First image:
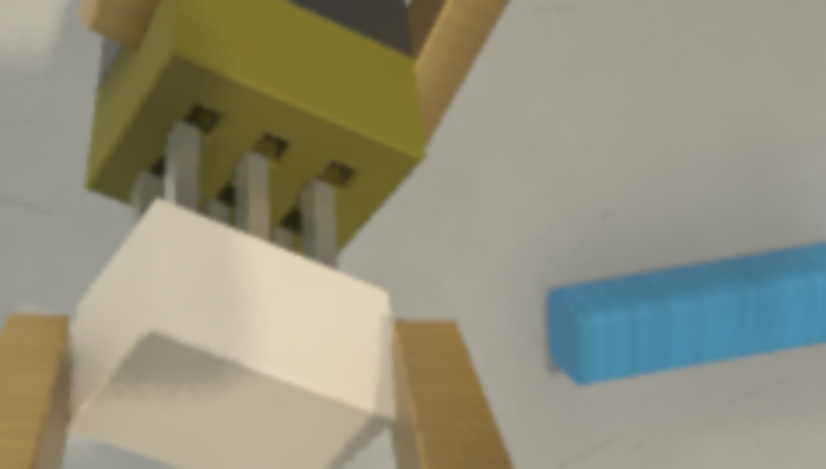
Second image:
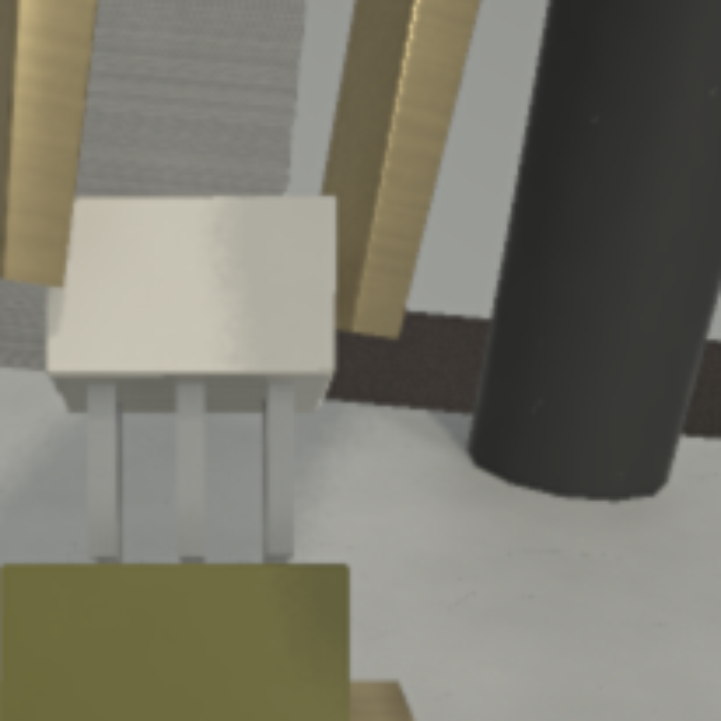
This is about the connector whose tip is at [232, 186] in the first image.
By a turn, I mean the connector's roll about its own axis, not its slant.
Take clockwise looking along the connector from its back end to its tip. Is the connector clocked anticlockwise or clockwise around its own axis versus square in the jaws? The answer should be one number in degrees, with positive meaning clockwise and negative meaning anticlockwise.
29
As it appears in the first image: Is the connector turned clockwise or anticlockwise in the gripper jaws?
clockwise
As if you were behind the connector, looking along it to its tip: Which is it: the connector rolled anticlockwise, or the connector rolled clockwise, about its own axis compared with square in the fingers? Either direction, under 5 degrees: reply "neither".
clockwise
